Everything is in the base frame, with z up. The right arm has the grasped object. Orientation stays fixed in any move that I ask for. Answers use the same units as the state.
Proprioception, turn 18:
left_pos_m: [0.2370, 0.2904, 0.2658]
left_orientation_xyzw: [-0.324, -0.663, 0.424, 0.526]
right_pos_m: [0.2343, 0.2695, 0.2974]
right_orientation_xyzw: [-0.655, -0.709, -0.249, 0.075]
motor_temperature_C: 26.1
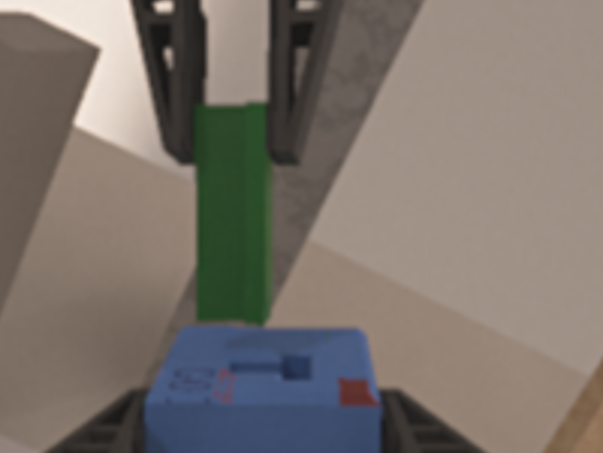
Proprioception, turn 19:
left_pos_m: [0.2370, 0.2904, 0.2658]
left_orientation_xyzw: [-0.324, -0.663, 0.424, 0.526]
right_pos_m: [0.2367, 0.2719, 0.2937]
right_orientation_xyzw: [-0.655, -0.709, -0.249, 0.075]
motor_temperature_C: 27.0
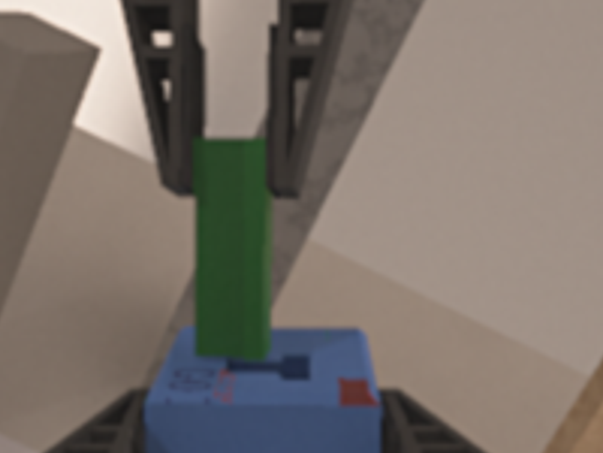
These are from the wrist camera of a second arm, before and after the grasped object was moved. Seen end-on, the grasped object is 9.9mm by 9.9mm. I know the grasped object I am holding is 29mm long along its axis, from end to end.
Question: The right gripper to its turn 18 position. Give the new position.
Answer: [0.2343, 0.2695, 0.2974]
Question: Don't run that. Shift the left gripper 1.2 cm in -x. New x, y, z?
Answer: [0.2250, 0.2904, 0.2658]
